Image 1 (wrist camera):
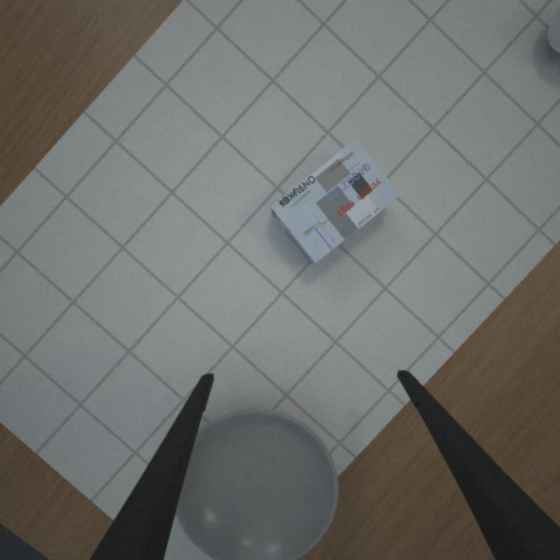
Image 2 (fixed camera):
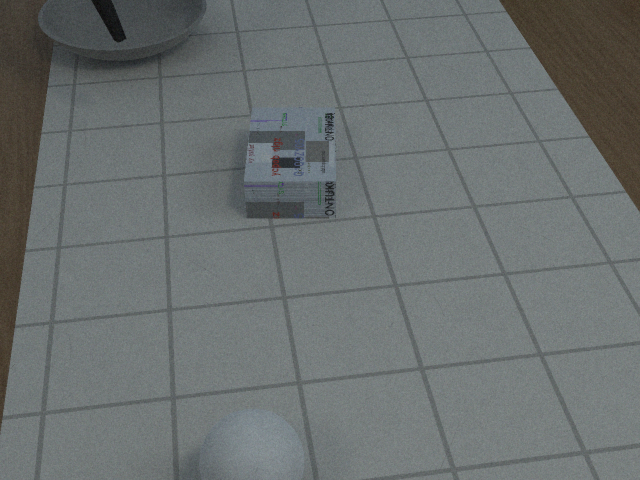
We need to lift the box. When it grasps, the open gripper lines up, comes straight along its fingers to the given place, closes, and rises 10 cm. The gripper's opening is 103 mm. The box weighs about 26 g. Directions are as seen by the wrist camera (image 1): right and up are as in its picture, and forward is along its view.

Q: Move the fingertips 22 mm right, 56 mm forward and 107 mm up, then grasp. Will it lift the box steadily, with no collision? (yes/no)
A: yes

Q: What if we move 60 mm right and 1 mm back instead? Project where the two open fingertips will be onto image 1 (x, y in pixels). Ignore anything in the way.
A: (321, 376) and (506, 373)

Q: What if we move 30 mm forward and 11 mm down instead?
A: (224, 376) and (378, 374)
